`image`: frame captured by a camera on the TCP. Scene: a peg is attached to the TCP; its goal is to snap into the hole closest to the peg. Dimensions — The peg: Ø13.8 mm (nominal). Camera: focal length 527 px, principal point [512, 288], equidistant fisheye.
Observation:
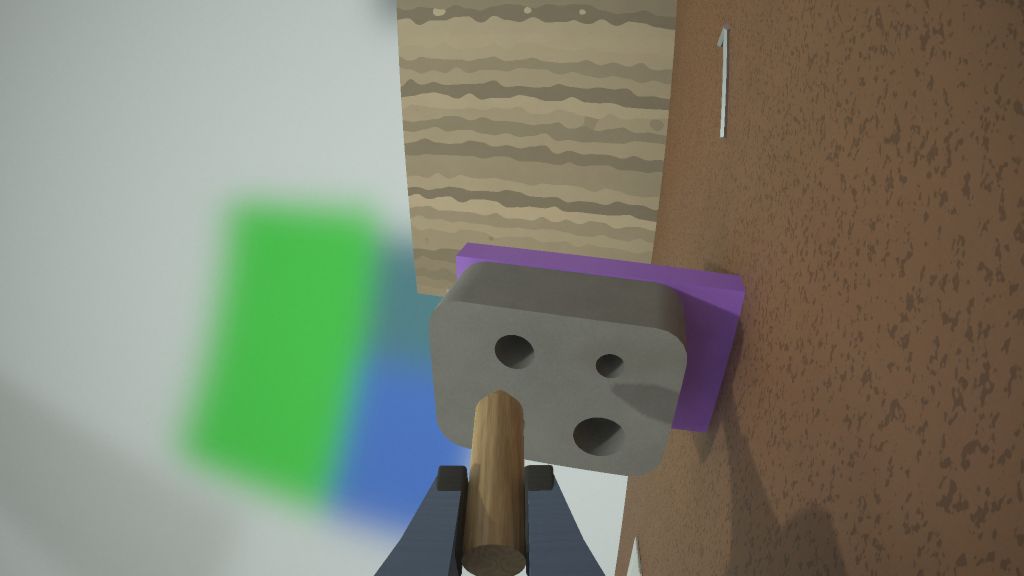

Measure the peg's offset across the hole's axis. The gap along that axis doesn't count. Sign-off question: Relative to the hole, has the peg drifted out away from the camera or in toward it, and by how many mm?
In toward the camera, 2.2 mm
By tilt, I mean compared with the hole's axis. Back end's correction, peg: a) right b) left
b
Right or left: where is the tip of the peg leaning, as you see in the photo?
left
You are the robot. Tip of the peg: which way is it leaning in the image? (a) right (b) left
b
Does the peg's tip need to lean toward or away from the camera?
It needs to lean toward the camera.
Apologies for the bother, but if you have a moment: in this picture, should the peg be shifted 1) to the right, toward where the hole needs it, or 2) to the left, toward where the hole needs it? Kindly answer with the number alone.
2
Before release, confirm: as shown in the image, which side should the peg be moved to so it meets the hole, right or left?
Left
